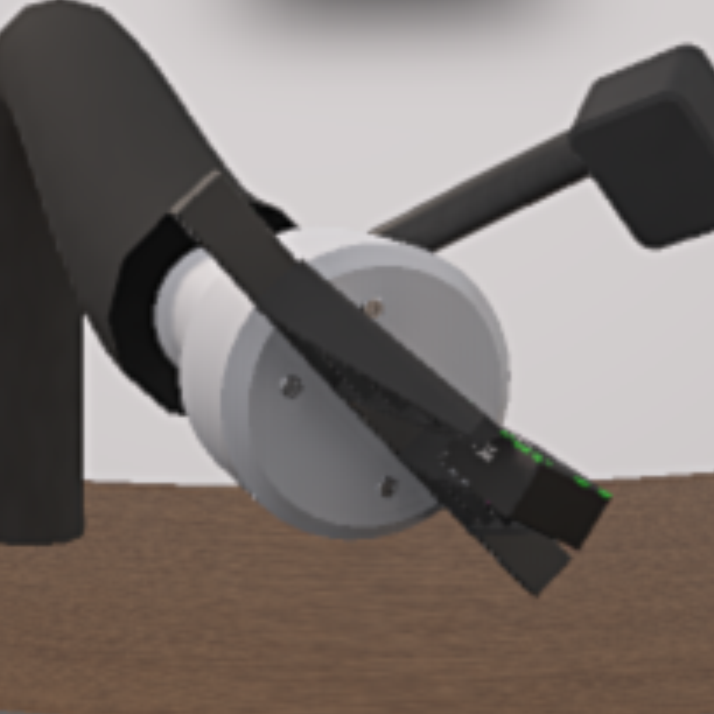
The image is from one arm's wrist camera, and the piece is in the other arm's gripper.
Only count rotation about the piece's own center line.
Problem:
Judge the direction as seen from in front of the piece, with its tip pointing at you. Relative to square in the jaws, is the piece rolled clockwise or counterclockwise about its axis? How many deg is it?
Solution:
Counterclockwise, 17 degrees
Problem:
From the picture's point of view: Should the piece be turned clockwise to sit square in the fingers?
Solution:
Yes
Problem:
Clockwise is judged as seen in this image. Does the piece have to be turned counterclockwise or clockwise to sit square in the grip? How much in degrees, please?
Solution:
Clockwise, 17 degrees
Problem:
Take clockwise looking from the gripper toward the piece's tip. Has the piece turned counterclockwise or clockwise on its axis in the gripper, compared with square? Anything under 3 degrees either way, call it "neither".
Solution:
Clockwise
